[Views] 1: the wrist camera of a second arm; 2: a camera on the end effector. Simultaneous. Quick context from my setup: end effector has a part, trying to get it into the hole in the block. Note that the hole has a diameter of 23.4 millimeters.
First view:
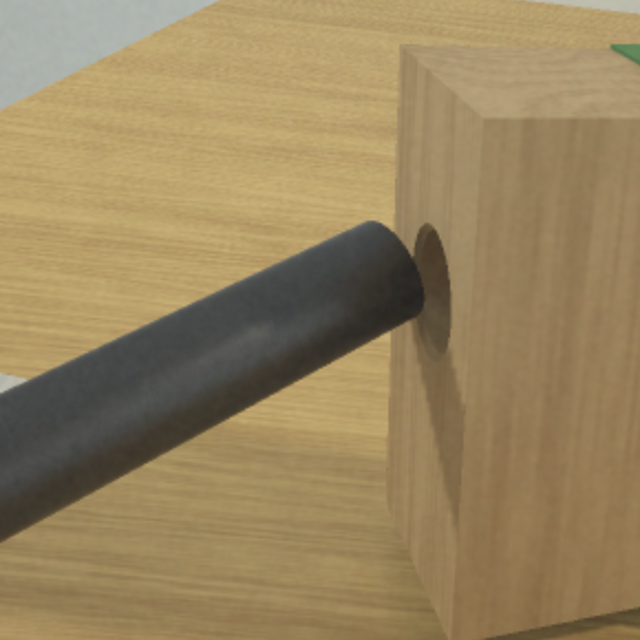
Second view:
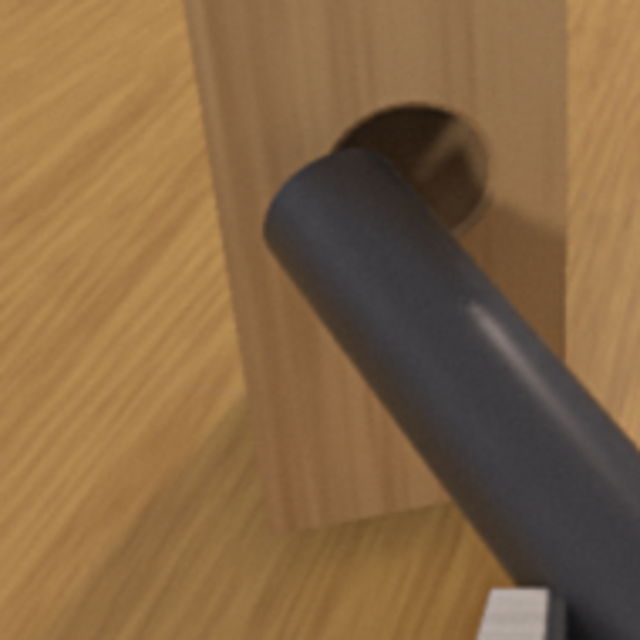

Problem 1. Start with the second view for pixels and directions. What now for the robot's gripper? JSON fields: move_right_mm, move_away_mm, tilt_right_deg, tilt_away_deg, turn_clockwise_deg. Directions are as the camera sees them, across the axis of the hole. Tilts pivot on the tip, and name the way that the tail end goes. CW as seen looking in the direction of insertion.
{"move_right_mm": 12.0, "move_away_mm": 1.5, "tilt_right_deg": -19, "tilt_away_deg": -17, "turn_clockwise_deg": 0}
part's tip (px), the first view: (390, 269)
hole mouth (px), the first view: (431, 292)
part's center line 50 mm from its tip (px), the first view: (150, 391)
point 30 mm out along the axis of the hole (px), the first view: (264, 304)
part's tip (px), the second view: (331, 208)
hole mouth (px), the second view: (412, 181)
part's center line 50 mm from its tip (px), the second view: (533, 459)
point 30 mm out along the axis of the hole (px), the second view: (447, 294)
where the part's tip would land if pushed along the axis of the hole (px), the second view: (328, 192)
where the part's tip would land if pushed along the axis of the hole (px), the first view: (413, 268)

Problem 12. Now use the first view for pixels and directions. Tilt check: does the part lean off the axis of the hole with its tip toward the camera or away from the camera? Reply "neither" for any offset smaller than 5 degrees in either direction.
away

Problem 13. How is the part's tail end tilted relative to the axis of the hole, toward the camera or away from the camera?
toward
